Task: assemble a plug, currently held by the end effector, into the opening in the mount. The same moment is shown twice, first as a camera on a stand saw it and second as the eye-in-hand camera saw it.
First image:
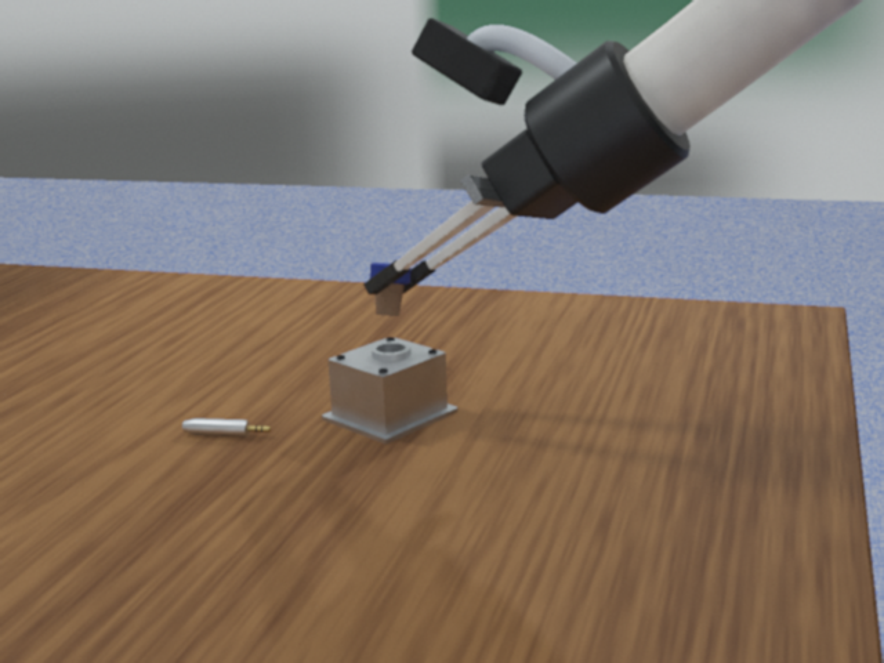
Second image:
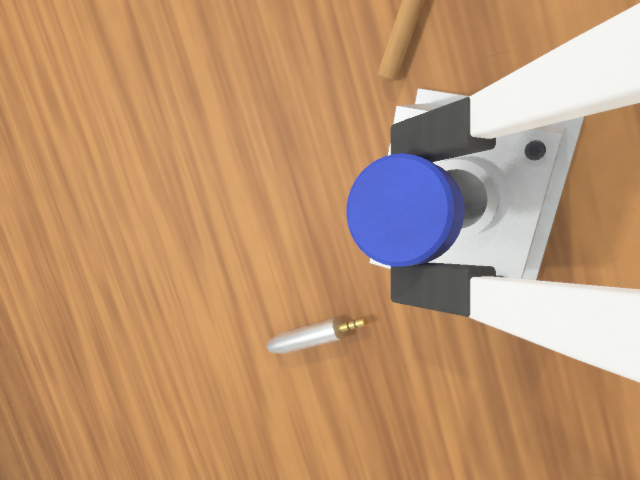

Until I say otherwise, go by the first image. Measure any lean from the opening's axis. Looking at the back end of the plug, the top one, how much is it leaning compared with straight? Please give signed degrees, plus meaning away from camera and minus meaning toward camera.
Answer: +13°
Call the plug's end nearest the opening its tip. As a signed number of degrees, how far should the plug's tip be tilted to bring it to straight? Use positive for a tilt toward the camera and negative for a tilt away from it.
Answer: -13°
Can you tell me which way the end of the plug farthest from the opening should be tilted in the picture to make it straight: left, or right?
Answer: Left
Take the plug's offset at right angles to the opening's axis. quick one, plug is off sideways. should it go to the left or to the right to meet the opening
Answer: to the right
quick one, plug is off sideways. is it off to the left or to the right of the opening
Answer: to the left
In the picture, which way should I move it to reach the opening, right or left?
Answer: right
